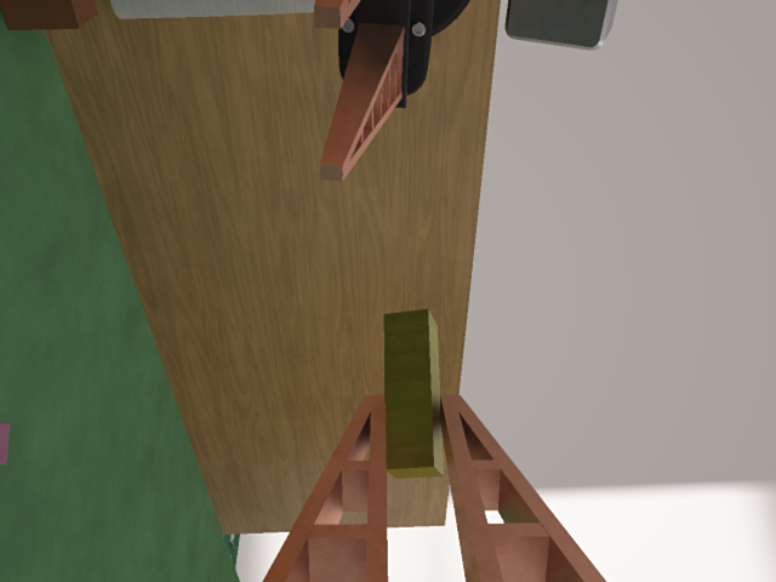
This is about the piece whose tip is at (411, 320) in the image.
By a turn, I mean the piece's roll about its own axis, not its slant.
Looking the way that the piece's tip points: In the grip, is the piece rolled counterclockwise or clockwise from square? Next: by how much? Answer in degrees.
counterclockwise, 16°
